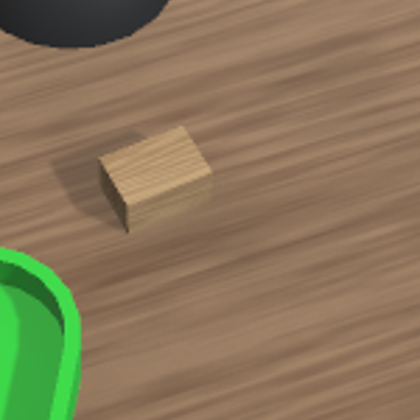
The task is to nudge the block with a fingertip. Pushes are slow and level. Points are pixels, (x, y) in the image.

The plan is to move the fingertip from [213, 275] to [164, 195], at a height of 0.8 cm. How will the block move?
It slides along with almost no turn.
